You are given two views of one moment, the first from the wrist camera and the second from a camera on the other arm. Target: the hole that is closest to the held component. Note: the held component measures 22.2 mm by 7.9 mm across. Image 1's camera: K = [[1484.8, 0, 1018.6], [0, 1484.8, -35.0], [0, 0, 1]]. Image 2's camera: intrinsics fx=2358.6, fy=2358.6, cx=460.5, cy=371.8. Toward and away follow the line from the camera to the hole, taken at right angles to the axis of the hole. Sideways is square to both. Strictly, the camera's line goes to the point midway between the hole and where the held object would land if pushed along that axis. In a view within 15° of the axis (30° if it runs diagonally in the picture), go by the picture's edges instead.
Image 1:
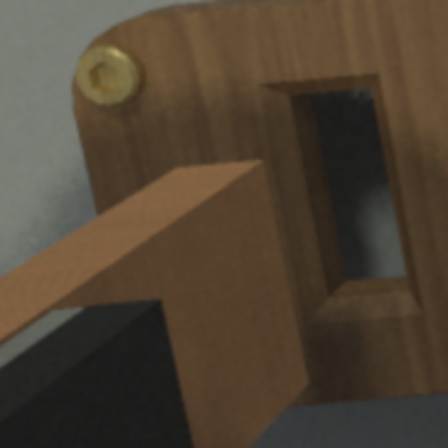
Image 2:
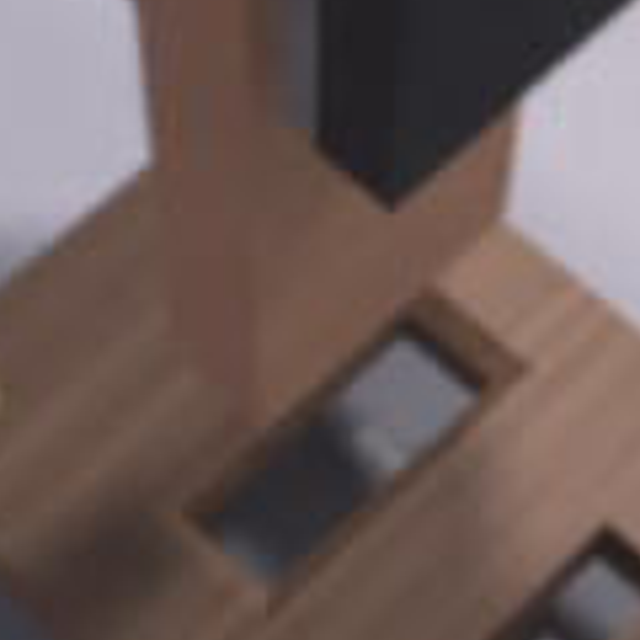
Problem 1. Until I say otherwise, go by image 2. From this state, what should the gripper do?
It's lined up and straight, so push it straight in.
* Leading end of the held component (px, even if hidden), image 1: (247, 274)
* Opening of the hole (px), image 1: (341, 201)
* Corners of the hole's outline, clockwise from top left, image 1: (279, 100), (363, 92), (401, 298), (320, 305)
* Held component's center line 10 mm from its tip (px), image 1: (190, 321)
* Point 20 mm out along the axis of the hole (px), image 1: (249, 277)
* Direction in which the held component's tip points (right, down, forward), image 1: [-0.02, -0.20, 0.98]
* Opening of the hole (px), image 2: (339, 433)
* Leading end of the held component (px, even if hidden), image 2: (341, 286)
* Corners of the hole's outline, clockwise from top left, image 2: (176, 500), (406, 294), (495, 369), (267, 582)
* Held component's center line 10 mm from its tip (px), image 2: (344, 200)
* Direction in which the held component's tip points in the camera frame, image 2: [-0.06, 0.48, 0.88]
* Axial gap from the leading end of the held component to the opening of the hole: 20 mm
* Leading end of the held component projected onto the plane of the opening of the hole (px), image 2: (338, 429)
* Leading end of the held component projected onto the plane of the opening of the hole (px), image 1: (339, 199)
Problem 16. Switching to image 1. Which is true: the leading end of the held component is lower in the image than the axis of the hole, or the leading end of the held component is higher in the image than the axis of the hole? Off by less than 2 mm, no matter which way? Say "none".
none
